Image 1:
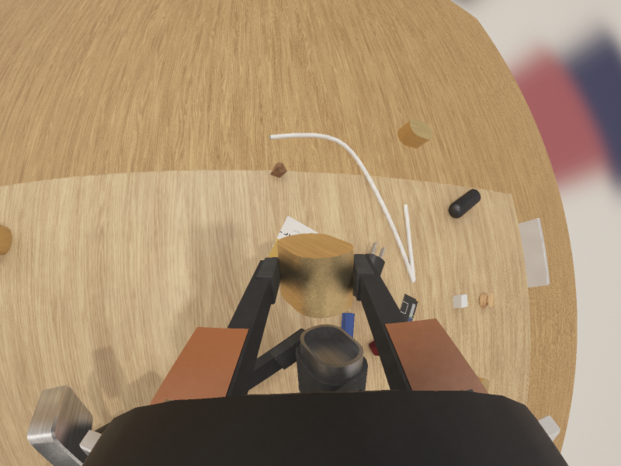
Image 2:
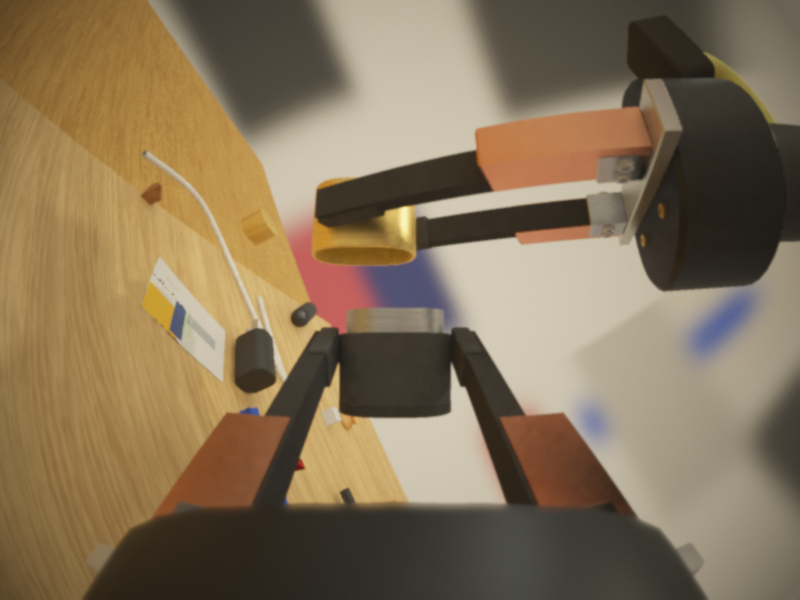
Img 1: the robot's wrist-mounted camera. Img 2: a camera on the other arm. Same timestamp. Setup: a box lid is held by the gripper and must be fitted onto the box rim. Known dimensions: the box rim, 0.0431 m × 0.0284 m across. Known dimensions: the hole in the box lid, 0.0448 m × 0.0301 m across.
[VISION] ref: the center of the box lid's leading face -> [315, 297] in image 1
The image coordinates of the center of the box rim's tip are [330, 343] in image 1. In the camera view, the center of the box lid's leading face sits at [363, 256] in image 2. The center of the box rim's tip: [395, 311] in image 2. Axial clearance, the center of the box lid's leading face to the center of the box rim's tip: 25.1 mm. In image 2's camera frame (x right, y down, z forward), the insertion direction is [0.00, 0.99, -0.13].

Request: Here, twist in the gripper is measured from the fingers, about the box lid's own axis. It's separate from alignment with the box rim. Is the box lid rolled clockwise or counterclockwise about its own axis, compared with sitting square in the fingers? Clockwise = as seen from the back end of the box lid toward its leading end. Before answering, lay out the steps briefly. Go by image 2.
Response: Across its leading end, its midline runs from [312, 257] to [415, 257]
Square in the fingers, that would run from [323, 263] to [410, 249]
So it's rolled about 29° counterclockwise
Answer: counterclockwise
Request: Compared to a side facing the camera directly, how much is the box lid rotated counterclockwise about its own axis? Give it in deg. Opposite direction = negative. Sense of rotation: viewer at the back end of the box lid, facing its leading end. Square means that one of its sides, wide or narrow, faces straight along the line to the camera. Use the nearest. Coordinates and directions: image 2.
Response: -3
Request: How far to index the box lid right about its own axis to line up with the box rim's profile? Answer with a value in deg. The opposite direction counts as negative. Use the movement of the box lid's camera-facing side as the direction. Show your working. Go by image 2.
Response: Across its leading end, its midline runs from [312, 257] to [415, 257]
Matched to the box rim, that would run from [312, 257] to [415, 256]
So it's rolled about 2° right
Answer: -2
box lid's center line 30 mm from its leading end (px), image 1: [313, 247]
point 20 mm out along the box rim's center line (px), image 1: [330, 314]
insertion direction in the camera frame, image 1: [0.04, 0.96, 0.26]
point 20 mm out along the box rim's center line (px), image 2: [395, 268]
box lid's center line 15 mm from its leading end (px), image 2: [364, 225]
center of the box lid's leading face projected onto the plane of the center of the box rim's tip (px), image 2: [362, 311]
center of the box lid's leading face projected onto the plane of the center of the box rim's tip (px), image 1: [316, 332]
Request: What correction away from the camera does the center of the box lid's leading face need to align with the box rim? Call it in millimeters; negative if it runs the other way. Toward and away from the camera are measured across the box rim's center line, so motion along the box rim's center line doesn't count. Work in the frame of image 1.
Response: -11.8
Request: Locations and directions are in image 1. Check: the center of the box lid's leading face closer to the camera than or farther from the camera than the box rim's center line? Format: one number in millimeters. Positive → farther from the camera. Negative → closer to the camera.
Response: 11.8
